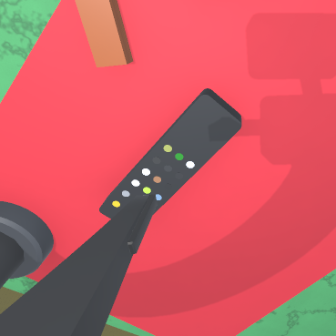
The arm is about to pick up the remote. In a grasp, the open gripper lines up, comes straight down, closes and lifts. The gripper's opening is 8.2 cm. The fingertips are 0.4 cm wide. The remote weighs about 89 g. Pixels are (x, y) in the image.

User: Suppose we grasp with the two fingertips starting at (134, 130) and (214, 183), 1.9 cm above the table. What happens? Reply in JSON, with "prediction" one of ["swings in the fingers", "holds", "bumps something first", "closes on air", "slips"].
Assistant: {"prediction": "closes on air"}
